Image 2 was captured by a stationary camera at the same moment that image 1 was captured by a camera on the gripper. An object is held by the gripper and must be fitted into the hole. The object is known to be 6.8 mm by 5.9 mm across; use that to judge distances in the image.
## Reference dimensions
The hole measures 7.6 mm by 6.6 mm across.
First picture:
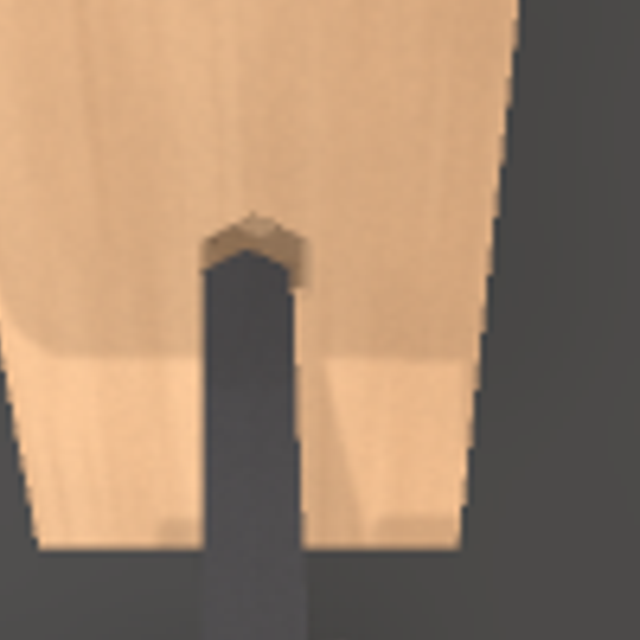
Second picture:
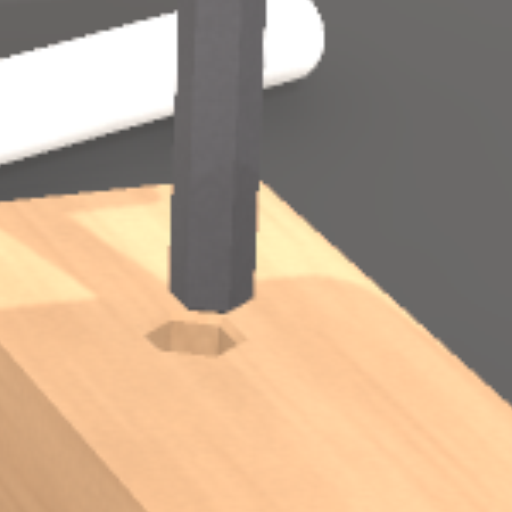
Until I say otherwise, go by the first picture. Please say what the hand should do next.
Tilt the object's tail end 2° left, pivoting on its tip. Move the object 0.7 mm right and 1.7 mm away from the camera. Then slide it straight in.
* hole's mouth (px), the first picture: [257, 269]
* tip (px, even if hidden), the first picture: [246, 285]
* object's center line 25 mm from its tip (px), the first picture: [252, 570]
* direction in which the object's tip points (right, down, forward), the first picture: [-0.02, -0.82, 0.57]
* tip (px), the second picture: [210, 298]
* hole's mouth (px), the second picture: [192, 332]
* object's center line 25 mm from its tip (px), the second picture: [221, 10]
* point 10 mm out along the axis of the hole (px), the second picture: [200, 220]
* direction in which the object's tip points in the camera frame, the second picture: [0.03, 0.93, 0.36]
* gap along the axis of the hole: 3.8 mm
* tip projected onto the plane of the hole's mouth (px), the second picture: [207, 341]
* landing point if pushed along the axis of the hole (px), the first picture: [248, 248]
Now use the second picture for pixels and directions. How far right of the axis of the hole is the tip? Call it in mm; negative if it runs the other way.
1.3
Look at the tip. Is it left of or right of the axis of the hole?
right
